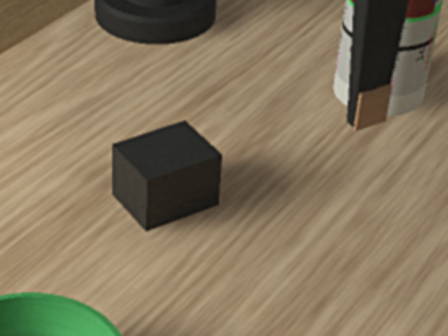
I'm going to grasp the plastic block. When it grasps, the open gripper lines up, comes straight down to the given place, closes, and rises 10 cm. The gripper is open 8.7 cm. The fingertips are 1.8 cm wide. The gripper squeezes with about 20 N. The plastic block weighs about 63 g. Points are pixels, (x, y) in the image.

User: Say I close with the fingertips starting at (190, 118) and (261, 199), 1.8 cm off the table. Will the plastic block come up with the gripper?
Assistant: No.
